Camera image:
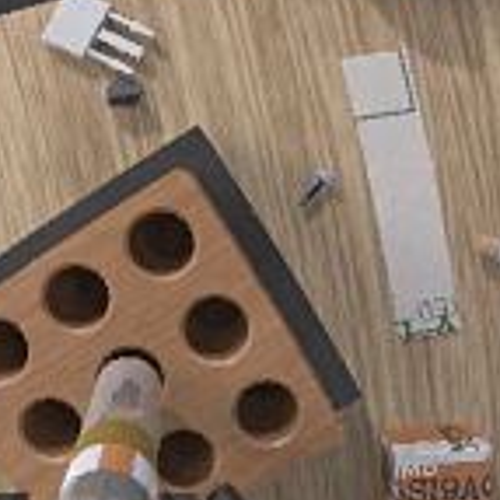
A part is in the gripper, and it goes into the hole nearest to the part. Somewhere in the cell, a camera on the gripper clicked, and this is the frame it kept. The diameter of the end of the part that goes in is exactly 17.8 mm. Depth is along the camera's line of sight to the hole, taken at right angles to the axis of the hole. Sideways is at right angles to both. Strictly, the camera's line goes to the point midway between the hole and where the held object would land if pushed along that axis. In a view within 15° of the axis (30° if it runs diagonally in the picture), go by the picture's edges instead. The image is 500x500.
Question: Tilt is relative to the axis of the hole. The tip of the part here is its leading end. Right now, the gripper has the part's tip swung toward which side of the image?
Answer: Left
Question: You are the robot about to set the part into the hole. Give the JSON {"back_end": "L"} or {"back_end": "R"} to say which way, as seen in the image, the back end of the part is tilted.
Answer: {"back_end": "R"}
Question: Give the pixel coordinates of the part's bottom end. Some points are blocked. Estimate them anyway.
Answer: [129, 387]
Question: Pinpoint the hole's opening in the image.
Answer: [131, 381]
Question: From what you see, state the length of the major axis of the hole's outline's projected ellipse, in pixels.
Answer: 64 px
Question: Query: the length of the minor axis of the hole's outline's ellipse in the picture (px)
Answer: 61 px
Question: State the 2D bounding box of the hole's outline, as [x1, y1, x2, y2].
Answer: [100, 350, 163, 411]
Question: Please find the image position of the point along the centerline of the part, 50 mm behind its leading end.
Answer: [118, 445]
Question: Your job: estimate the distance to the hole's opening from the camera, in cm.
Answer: 23.8 cm
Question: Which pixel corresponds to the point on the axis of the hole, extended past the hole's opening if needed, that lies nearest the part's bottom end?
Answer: [128, 388]
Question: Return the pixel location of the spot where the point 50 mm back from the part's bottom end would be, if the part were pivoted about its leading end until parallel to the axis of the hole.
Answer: [105, 444]
